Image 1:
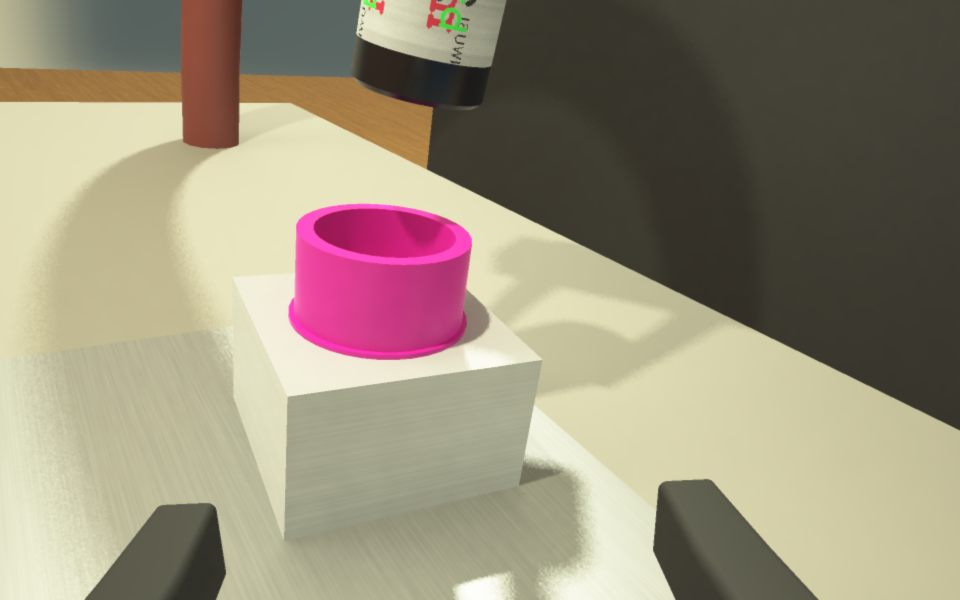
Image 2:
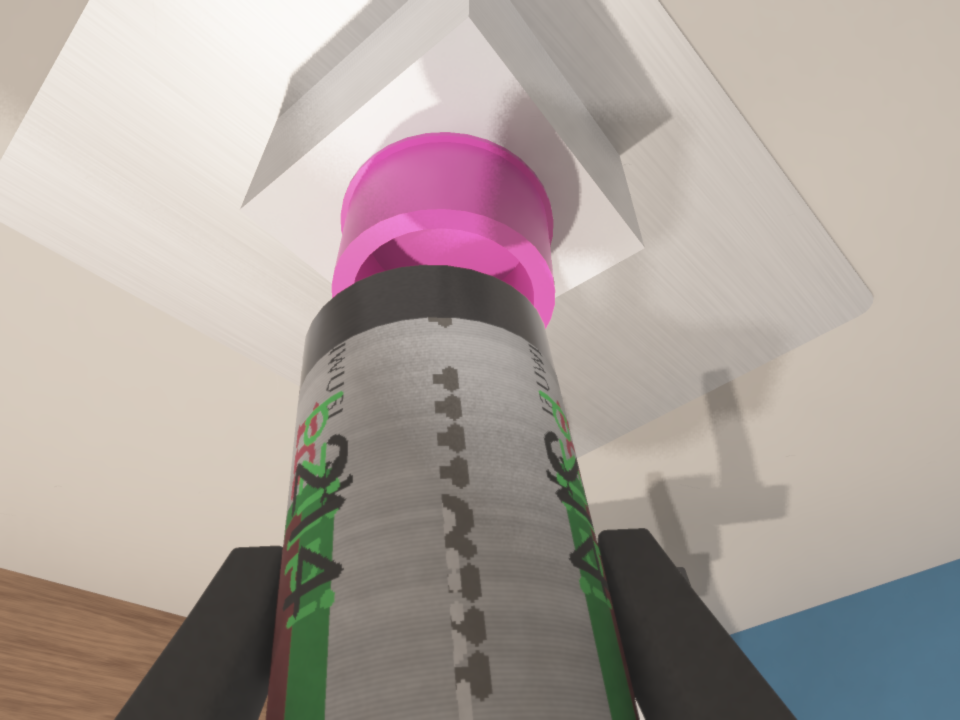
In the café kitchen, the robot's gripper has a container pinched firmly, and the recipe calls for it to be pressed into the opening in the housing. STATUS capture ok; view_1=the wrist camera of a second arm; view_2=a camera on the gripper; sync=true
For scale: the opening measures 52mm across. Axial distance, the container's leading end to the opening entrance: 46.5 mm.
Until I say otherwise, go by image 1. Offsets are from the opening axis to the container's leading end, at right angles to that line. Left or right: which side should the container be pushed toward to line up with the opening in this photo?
left
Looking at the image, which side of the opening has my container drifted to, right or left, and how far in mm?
Right, 7.0 mm
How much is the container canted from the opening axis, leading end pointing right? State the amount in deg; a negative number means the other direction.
-6
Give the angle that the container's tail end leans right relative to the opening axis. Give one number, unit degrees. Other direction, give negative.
6
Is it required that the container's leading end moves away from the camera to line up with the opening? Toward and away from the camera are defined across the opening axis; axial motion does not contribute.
no
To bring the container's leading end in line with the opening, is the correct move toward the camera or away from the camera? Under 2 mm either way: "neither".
toward
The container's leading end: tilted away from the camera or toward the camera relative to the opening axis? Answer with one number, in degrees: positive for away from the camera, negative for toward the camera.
2
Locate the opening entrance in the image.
(385, 231)
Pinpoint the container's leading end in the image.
(416, 91)
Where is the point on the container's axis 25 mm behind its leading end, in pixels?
(429, 22)
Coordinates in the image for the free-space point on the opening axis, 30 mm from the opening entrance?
(392, 150)
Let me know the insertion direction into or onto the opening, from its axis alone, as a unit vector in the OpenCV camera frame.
[-0.13, 0.90, 0.41]
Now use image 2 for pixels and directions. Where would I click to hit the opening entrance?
(443, 302)
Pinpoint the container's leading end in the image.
(427, 352)
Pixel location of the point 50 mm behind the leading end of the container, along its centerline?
(443, 580)
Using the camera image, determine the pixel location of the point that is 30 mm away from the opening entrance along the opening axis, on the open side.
(440, 381)
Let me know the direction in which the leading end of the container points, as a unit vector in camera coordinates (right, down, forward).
[-0.10, -0.73, 0.67]
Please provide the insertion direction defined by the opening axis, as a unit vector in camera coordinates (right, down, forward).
[0.00, -0.74, 0.68]
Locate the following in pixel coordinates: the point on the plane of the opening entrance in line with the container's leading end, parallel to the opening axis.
(436, 220)
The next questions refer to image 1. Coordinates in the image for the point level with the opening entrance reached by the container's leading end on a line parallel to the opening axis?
(406, 209)
